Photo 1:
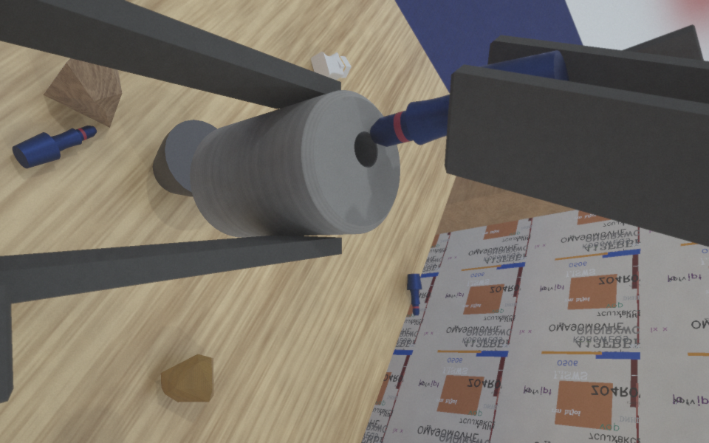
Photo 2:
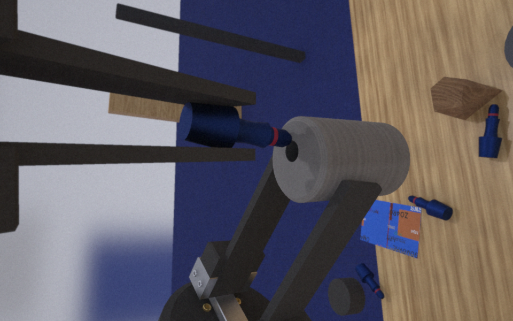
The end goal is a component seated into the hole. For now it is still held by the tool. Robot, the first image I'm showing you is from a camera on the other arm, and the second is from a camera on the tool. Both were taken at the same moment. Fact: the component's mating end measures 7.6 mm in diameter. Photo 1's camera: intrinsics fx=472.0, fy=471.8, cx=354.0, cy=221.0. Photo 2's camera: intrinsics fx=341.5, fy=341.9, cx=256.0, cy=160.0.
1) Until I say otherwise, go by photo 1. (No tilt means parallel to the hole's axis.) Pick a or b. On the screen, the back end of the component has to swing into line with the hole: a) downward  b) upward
a
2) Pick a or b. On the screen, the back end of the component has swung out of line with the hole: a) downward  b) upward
b
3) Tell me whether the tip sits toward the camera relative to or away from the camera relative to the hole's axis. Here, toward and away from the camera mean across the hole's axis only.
Away
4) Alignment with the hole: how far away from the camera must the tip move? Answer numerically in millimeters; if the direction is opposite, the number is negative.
-4
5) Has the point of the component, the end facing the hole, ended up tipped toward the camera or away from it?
Toward the camera
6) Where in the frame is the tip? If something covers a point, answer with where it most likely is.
[375, 134]
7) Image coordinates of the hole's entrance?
[366, 149]
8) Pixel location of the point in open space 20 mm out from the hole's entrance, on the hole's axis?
[433, 137]
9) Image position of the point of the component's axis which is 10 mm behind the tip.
[408, 125]
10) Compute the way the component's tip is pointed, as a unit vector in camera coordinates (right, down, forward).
[-0.80, 0.11, 0.60]
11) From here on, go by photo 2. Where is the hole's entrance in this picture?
[291, 151]
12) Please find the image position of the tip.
[288, 139]
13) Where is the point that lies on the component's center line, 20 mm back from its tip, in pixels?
[248, 132]
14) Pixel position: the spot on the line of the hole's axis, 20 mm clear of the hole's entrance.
[251, 150]
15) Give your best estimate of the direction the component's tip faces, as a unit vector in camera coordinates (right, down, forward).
[0.85, 0.11, 0.51]
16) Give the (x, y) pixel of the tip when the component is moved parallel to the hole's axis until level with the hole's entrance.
[289, 139]
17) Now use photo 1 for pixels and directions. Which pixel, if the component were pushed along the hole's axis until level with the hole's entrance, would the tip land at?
[374, 134]
